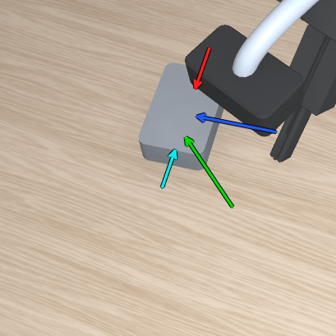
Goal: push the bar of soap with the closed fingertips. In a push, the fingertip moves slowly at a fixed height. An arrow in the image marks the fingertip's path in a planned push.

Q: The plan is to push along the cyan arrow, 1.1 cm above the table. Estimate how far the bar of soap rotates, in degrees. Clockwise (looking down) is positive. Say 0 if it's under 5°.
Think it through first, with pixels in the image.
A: The push goes from [162, 187] to [174, 150].
In the image, it goes mostly up.
The center of mass is at [185, 115].
The push's line passes through the center of mass.
Pushing up, through the center of mass, slides it with almost no turn.
Answer: 0
